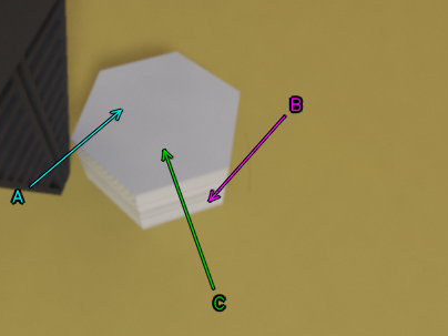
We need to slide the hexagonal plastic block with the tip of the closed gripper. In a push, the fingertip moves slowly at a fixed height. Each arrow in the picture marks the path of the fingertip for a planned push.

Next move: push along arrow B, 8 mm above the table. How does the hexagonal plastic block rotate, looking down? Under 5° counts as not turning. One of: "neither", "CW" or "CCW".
CW
